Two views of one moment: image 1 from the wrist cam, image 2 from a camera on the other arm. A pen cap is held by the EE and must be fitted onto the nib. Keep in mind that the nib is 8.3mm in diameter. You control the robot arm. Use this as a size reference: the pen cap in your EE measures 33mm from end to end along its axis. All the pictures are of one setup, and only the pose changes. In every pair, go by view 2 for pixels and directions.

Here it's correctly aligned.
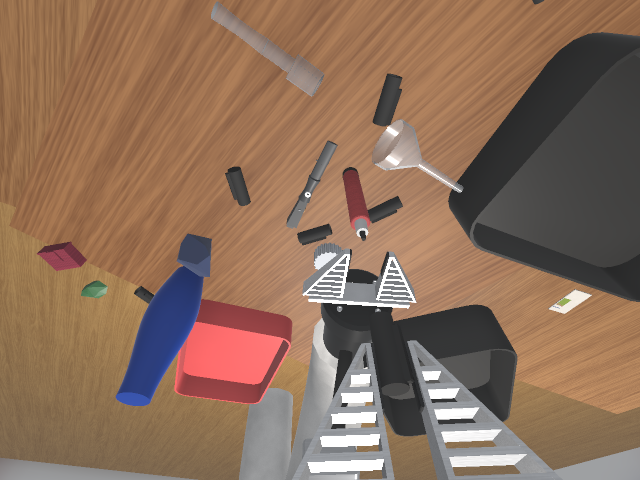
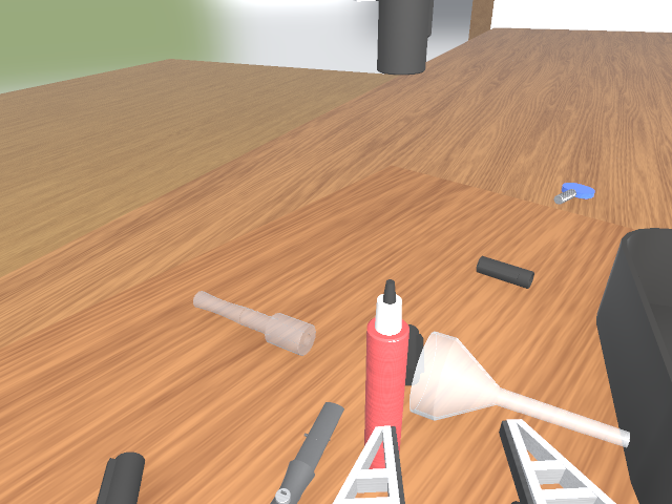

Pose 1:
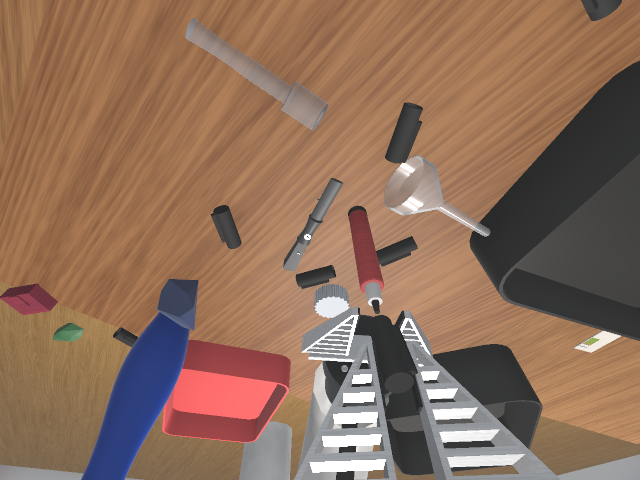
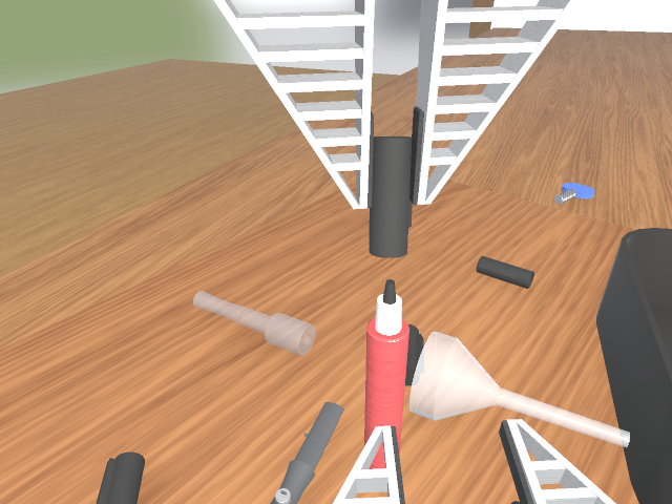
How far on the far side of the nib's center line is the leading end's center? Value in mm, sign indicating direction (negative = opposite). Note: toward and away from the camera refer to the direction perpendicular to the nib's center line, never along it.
2.4
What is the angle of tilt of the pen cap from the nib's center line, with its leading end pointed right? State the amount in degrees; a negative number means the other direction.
1
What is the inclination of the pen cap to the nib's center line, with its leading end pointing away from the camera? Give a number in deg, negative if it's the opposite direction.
-14
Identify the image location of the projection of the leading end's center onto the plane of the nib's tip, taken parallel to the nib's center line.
x=386, y=277
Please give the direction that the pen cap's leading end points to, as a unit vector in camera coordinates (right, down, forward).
[0.00, 0.96, 0.28]

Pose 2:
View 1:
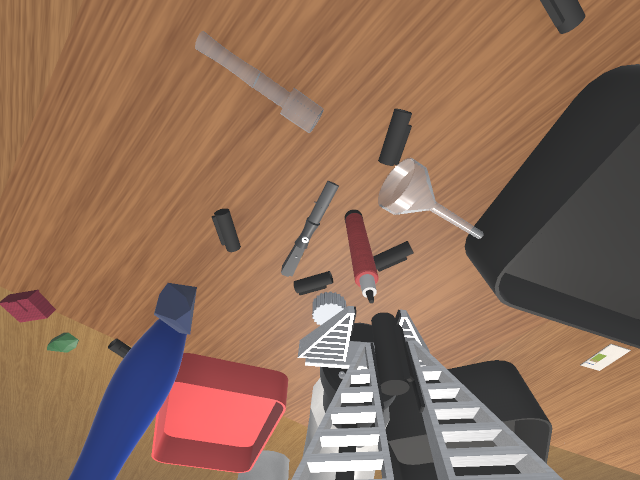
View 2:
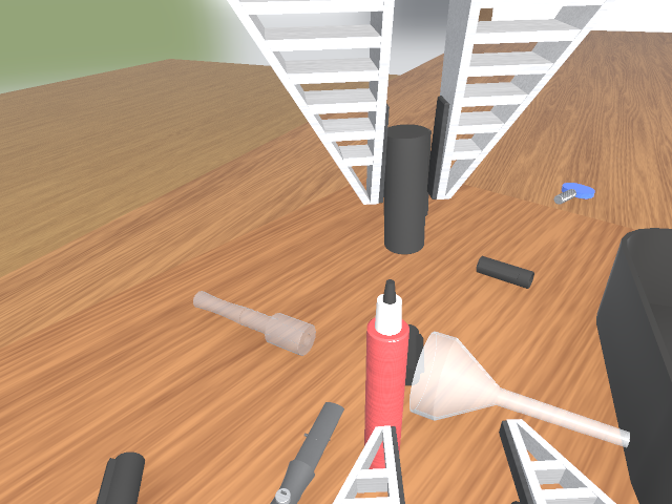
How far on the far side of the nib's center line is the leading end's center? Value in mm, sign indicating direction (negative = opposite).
1.1
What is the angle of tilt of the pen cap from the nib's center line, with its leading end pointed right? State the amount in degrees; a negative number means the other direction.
3
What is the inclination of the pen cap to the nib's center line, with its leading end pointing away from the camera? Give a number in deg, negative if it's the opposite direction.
2
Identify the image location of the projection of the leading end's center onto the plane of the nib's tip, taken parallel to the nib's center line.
x=401, y=280
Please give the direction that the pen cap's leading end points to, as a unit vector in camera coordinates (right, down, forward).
[0.07, 0.84, 0.53]

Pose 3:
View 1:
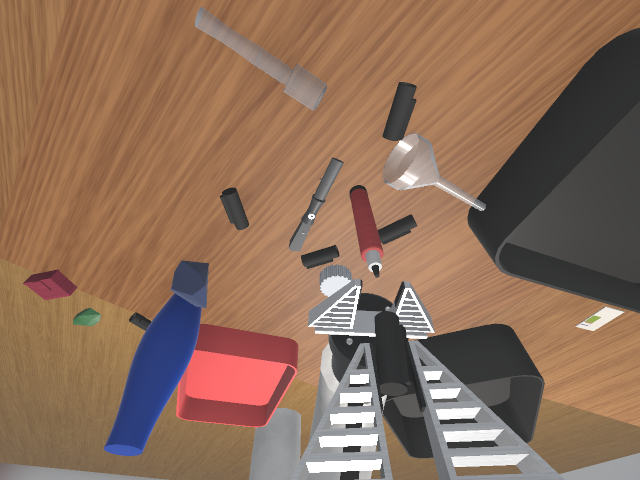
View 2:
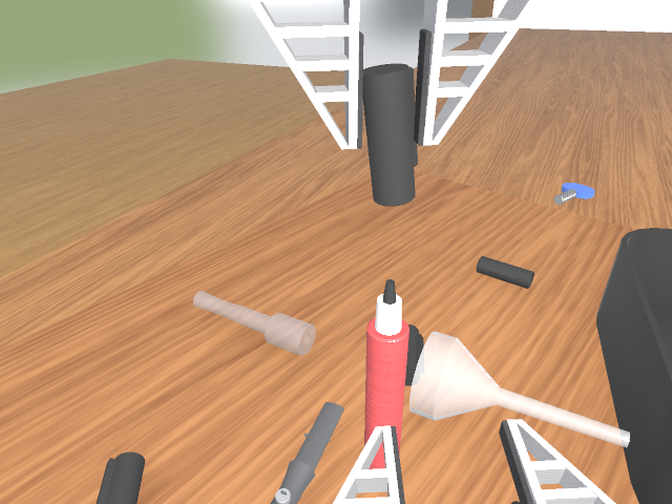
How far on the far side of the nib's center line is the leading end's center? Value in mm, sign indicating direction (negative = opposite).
-0.1
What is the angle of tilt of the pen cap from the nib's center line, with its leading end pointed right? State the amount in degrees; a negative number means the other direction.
7
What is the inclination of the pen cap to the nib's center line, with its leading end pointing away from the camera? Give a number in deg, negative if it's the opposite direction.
1
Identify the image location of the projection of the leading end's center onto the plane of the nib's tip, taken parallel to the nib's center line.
x=390, y=281
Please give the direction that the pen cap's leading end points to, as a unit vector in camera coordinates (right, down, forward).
[0.13, 0.85, 0.52]

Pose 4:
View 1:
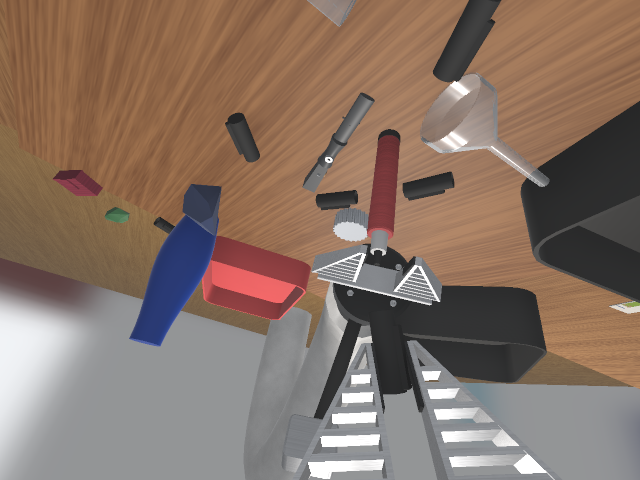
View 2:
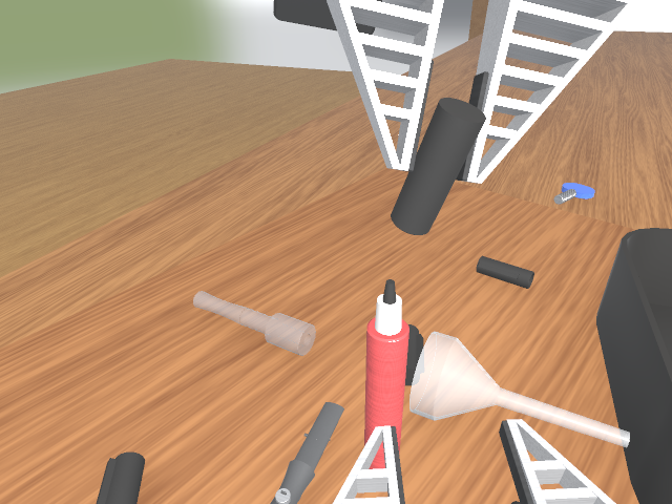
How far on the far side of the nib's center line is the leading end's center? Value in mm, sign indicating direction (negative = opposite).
-2.7
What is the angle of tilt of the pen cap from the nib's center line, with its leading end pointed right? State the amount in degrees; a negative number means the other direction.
-17
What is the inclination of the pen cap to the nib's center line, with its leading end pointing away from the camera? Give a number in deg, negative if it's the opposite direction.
9
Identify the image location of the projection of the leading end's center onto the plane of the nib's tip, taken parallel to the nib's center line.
x=405, y=287
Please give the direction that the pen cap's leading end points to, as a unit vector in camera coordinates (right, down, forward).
[-0.26, 0.72, 0.64]

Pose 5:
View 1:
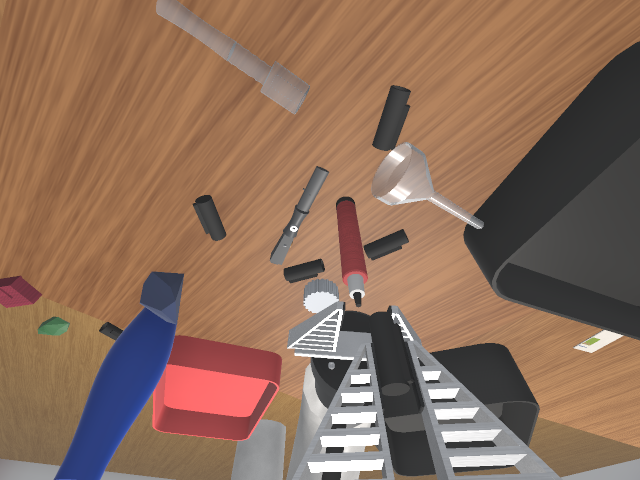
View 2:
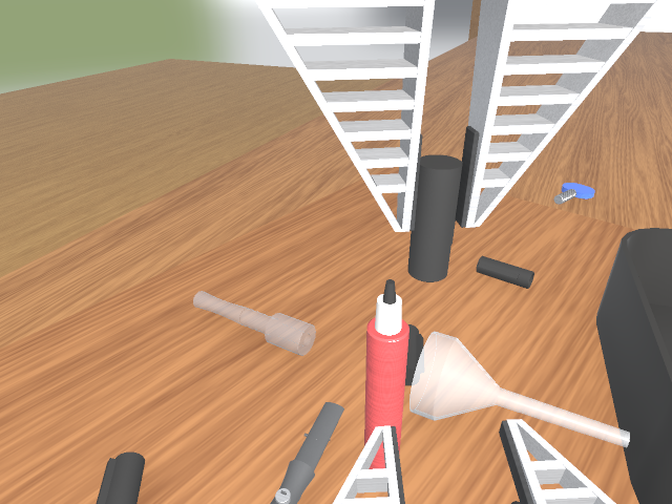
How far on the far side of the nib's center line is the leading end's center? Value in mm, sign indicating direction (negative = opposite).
-0.9
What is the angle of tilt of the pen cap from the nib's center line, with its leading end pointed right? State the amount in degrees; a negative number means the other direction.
-1
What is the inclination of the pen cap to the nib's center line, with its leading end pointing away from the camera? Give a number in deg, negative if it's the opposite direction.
0
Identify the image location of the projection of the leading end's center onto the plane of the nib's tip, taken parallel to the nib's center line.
x=426, y=286
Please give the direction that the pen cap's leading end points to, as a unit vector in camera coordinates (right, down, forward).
[0.00, 0.86, 0.51]
